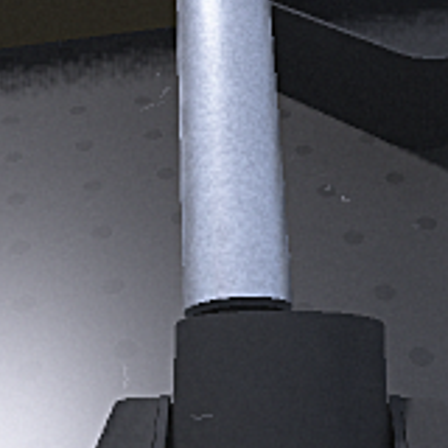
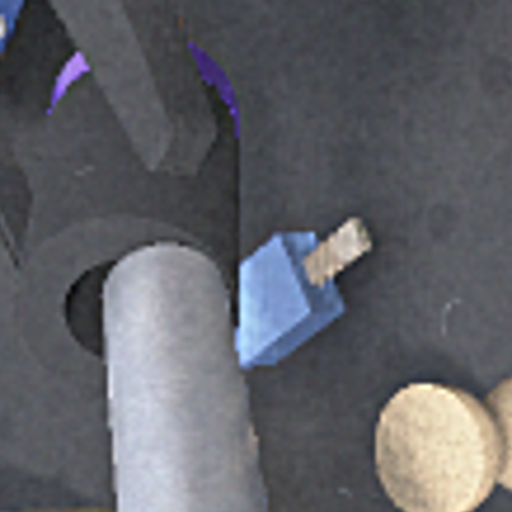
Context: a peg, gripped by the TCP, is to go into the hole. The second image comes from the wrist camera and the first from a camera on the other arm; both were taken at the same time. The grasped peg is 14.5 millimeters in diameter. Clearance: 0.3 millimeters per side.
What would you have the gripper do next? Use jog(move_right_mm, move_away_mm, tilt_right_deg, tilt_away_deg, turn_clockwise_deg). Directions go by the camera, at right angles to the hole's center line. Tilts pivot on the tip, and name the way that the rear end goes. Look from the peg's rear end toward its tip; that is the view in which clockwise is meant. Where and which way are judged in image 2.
jog(-4.1, 4.2, -6, 2, 0)
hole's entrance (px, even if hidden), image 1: [280, 325]
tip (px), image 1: [238, 317]
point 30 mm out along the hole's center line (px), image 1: [280, 110]
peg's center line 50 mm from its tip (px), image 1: [223, 2]
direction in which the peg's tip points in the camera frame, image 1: [0.07, 0.91, -0.41]
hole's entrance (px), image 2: [127, 313]
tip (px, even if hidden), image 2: [164, 294]
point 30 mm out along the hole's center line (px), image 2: [111, 488]
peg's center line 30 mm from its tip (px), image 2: [186, 464]
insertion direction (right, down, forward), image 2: [-0.01, -0.69, 0.73]
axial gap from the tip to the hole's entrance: 1.4 mm
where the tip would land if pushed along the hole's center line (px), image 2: [164, 287]
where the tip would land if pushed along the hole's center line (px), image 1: [238, 327]
